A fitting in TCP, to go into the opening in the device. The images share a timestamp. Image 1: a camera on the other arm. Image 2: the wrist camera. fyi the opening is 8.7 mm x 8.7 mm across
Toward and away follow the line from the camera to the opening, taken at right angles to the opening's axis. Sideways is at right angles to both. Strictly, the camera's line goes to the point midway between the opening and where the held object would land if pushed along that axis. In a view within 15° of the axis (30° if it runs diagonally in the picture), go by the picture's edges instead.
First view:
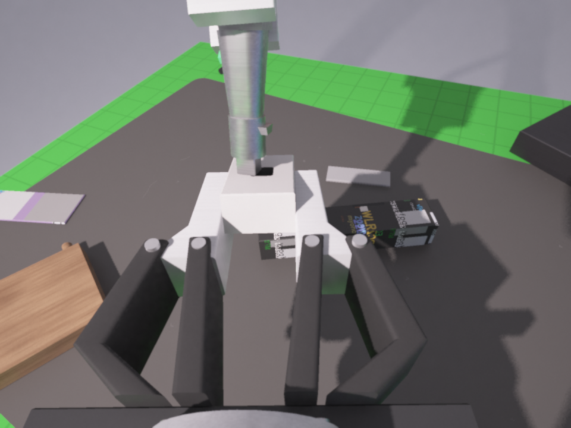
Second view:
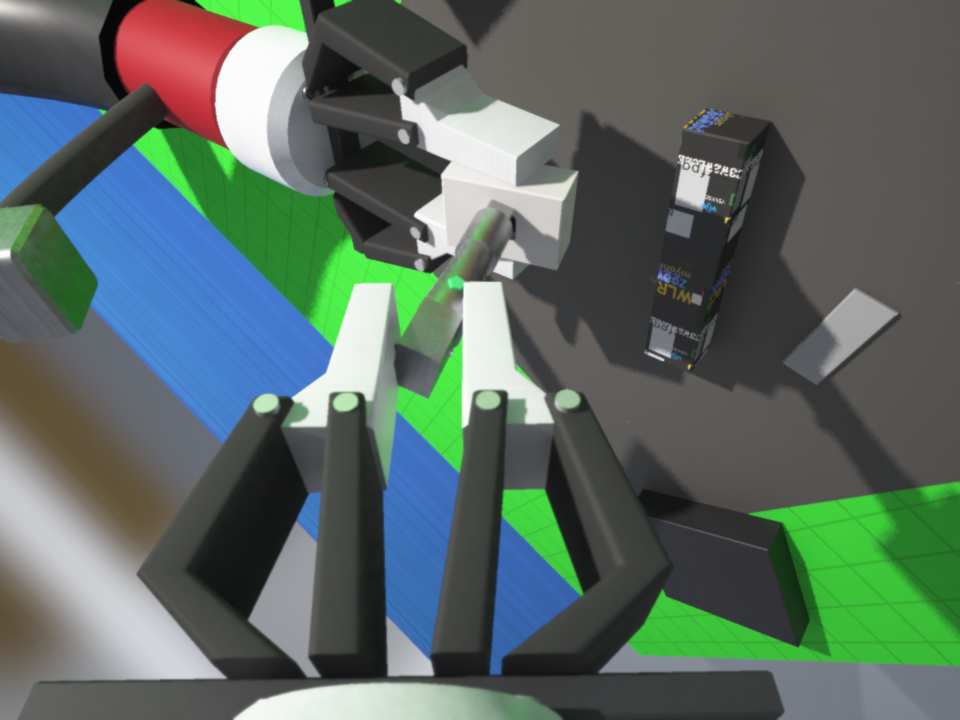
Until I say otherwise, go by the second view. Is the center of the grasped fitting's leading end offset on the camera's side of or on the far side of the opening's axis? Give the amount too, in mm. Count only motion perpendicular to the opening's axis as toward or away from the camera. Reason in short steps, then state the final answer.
The second view: leading end at (499, 212), opening at (501, 226)
The first view: leading end at (249, 171), opening at (262, 171)
Let g be the gap along the axis, d the offset away from the second view's camera, and s the offset to the right in the second view
s ≈ -2.7 mm
In the second view it looks -3.0 mm out along the axis: 0.64 g + 0.77 d + 0.01 s = -3.0
In the first view it looks 0.3 mm out along the axis: 0.92 g - 0.2 d + 0.33 s = 0.3
Solving: g = 0.4 mm, d = -4.2 mm
Final answer: camera's side, 4.2 mm
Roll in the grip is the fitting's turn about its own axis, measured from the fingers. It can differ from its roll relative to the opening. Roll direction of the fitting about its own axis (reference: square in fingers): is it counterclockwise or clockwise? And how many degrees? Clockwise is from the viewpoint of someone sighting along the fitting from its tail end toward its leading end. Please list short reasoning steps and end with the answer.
Across its leading end, its midline runs from (488, 207) to (511, 218)
Square in the fingers, that would run from (487, 210) to (511, 215)
So it's rolled about 14° clockwise
Final answer: clockwise, 14°
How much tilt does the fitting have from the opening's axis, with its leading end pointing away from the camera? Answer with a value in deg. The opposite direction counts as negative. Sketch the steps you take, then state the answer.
If it were straight, the fitting would be seen about 39° from end-on
It's seen about 40° from end-on
Its tail end leans 40 - 39 = 1° away from the camera, so its leading end points towards the camera
Final answer: -1
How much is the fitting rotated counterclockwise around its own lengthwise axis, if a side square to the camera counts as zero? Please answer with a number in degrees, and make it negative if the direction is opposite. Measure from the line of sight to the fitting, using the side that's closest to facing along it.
+8
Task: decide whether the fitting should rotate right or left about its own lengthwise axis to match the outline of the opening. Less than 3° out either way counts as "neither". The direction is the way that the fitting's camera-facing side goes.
left
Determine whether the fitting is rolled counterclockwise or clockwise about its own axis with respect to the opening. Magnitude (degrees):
clockwise, 16°
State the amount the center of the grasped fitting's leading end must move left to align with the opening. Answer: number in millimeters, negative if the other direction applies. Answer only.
-2.7
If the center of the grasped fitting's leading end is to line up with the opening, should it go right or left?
right
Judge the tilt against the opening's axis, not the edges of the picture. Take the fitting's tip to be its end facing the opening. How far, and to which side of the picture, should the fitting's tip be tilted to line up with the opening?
2° to the right
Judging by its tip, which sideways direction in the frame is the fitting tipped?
Left
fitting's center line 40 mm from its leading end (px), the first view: (244, 60)
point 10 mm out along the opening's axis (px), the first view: (260, 147)
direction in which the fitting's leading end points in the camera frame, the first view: [-0.01, 0.88, 0.47]
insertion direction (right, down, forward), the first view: [0.03, 0.87, 0.50]
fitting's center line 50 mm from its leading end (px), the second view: (437, 328)
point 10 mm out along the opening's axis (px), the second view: (490, 245)
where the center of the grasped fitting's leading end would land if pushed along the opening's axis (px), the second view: (500, 212)
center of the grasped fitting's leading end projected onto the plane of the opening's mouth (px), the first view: (249, 172)
